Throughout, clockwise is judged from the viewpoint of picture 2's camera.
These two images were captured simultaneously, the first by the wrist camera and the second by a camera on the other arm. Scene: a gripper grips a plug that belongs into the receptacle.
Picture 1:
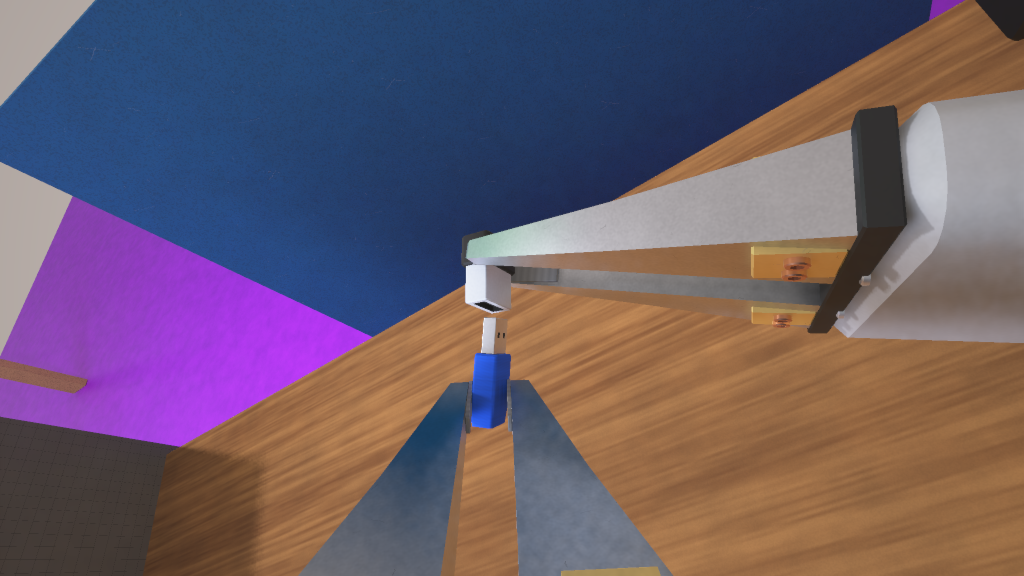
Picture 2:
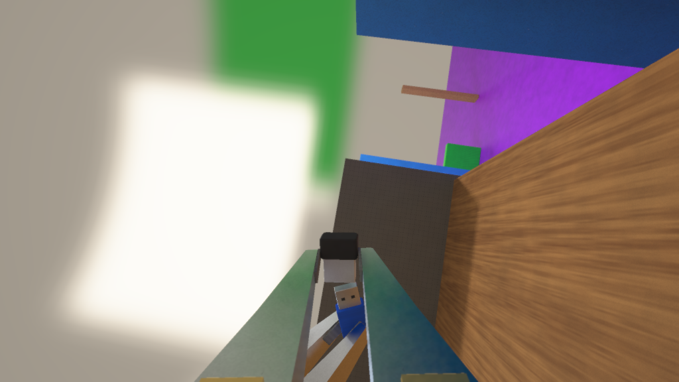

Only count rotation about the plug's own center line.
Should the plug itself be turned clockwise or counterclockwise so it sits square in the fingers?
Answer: counterclockwise
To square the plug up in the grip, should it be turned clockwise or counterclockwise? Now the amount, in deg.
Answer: counterclockwise, 18.6°
